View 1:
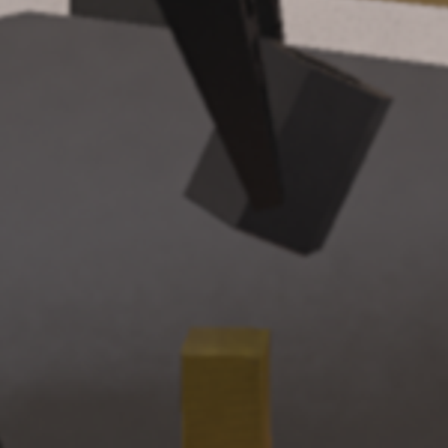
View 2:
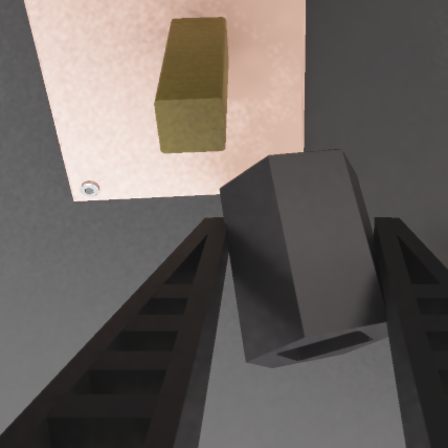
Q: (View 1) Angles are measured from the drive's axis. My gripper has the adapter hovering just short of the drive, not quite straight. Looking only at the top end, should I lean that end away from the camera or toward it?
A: Toward the camera.

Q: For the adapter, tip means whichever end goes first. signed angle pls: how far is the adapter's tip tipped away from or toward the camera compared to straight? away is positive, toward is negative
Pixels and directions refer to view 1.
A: -6°

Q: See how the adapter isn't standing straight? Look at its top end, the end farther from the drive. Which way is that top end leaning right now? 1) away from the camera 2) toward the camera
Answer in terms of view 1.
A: 1

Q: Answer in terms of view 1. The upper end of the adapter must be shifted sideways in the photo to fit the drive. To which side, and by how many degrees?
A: Left, 25°

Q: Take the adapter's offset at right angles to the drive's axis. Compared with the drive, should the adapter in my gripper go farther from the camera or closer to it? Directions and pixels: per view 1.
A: It should go closer to the camera.

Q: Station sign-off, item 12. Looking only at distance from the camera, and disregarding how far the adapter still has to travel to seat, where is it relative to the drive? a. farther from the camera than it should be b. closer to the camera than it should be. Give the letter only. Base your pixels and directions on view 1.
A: a

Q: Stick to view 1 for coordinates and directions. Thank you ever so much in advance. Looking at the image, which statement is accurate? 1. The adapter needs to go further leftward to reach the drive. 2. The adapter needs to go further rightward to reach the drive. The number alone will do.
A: 1
